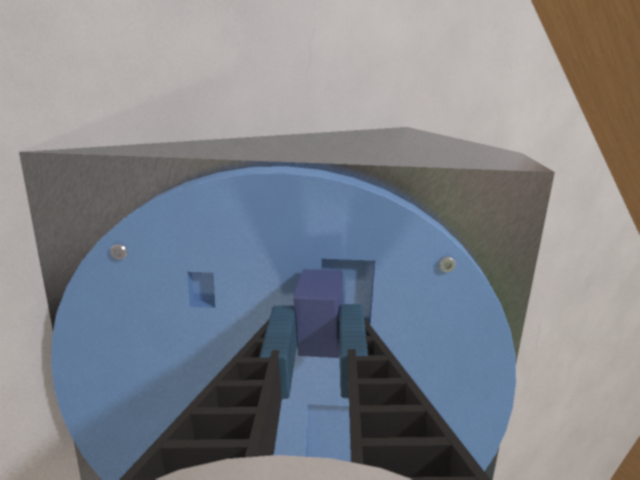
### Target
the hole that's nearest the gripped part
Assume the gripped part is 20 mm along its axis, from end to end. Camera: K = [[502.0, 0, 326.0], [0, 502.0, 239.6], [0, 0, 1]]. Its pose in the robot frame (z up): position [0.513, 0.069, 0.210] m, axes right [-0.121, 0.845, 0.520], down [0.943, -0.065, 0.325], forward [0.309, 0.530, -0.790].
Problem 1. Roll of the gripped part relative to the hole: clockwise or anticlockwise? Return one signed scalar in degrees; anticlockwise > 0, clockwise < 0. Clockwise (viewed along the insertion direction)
4

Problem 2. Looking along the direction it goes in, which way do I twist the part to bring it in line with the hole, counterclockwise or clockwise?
Twist it 4° clockwise.

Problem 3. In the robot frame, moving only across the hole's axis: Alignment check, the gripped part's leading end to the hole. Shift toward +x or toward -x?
-x

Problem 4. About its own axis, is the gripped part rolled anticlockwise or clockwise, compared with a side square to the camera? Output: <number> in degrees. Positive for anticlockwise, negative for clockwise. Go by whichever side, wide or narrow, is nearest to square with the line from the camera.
14

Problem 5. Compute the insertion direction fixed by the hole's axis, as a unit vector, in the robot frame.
[-0.06, 0.54, -0.84]

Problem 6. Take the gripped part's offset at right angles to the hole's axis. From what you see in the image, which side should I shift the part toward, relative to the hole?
The right

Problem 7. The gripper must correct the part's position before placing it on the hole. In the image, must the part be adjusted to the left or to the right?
To the right

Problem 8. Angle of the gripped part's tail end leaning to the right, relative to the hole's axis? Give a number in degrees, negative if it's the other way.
-6

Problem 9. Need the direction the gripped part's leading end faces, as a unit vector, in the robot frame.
[-0.14, 0.61, -0.78]

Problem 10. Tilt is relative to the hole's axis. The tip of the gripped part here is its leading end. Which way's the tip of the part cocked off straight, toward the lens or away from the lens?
Toward

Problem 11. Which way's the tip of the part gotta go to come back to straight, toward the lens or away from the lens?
Away

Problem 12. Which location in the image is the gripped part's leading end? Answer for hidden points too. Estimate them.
x=324, y=297

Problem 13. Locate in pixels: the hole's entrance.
x=346, y=295

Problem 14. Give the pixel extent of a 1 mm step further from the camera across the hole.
2.4

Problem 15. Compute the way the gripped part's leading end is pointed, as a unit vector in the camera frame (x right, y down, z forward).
[0.13, -0.42, 0.90]

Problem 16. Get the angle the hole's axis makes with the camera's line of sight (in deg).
28°

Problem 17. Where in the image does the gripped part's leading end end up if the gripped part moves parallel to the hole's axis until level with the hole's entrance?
x=324, y=295
